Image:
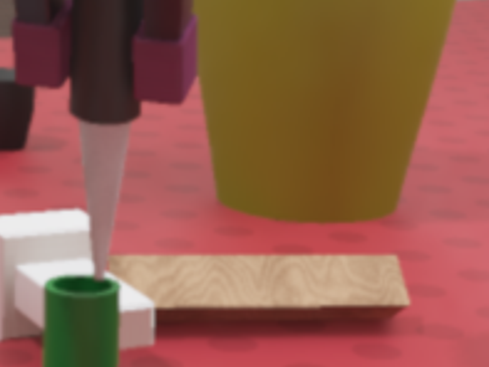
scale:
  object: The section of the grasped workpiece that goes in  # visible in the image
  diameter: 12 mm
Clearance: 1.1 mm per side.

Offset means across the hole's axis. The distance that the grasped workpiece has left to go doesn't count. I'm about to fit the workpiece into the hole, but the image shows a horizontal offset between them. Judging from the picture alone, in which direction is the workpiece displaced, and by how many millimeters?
Right, 3.7 mm.

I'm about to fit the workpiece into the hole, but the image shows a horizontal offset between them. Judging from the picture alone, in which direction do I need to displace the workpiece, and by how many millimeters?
Left, 3.7 mm.

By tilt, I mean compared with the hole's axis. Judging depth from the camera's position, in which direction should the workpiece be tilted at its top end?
Away from the camera's position

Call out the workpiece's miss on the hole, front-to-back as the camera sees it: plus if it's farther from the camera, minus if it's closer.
-5.6 mm

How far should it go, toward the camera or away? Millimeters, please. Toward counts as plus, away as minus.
-5.6 mm

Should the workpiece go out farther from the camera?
Yes
